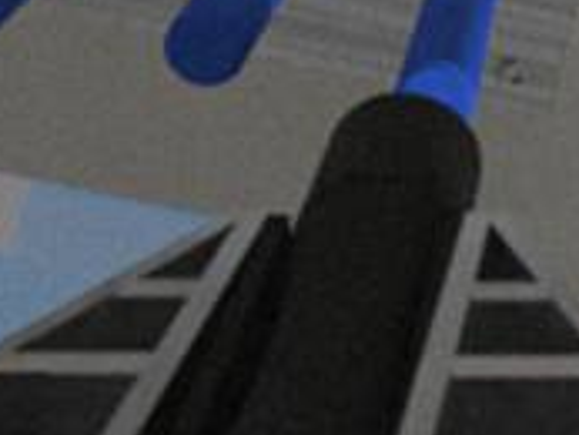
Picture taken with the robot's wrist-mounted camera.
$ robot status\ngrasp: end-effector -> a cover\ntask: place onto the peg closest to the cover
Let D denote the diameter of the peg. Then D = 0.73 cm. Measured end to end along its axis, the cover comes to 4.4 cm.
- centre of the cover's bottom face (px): (405, 160)
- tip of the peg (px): (434, 101)
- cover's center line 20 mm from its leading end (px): (359, 306)
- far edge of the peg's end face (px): (426, 131)
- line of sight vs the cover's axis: 31 degrees
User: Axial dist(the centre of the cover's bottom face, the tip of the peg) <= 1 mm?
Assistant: no
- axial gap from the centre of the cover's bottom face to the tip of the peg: 9 mm
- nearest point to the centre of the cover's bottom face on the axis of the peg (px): (422, 148)
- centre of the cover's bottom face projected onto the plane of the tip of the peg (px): (418, 112)
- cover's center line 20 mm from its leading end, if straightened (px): (369, 289)
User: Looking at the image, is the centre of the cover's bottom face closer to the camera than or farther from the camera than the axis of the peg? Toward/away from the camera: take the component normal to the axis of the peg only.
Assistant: farther
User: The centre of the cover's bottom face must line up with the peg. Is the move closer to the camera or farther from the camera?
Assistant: closer
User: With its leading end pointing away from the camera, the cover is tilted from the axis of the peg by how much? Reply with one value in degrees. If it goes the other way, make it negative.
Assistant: -4
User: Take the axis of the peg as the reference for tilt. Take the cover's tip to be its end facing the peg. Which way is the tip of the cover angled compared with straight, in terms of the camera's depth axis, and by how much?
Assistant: Toward the camera, 4°
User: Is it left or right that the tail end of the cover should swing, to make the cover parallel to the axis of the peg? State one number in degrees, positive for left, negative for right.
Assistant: -1
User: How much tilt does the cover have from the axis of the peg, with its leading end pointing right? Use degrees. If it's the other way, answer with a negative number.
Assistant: 1
